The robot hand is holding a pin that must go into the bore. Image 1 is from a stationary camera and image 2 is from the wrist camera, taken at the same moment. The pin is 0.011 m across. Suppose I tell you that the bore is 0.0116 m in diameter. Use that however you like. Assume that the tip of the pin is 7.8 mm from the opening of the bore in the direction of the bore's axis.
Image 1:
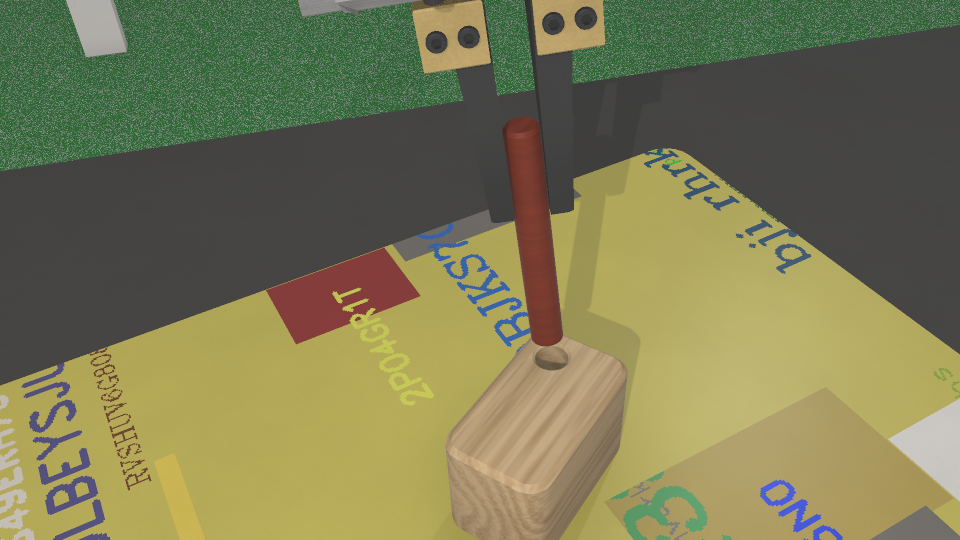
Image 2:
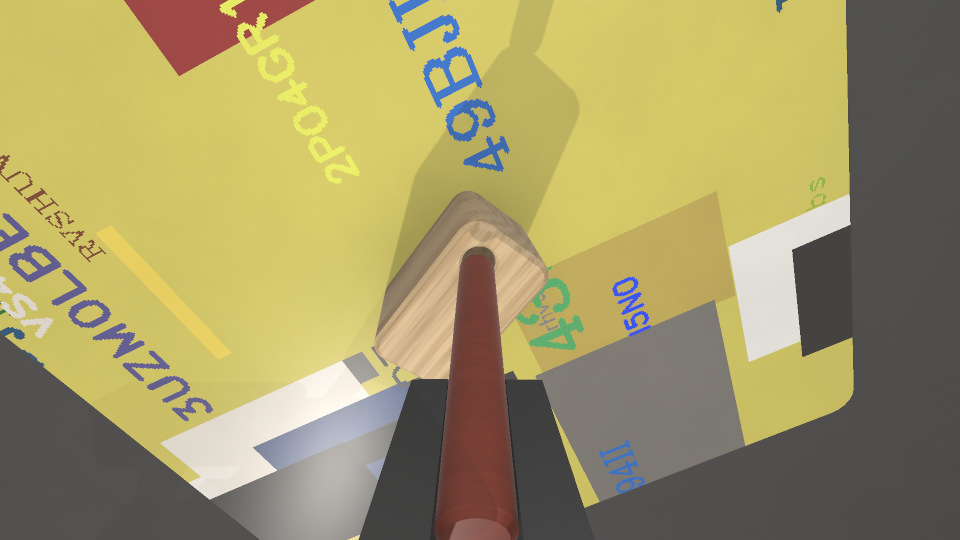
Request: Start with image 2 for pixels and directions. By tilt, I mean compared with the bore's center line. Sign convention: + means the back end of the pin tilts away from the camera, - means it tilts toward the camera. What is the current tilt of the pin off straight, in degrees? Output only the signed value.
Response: -2
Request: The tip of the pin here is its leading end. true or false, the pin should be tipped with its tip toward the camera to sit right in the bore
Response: true
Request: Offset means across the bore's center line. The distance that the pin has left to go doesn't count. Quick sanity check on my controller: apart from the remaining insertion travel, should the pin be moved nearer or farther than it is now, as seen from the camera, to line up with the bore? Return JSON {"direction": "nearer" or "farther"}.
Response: {"direction": "farther"}
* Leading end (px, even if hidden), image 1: [547, 337]
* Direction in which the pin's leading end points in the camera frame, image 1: [0.14, 0.76, 0.64]
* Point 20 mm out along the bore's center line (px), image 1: [552, 314]
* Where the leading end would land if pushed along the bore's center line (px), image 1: [546, 353]
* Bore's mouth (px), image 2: [478, 263]
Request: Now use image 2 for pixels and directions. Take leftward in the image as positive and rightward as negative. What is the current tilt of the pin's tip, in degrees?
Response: -5°
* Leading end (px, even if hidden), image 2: [476, 268]
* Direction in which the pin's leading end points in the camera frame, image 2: [0.00, -0.41, 0.91]
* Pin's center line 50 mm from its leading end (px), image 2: [476, 369]
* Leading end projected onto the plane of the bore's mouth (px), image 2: [474, 259]
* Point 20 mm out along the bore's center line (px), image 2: [486, 291]
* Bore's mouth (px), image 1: [551, 356]
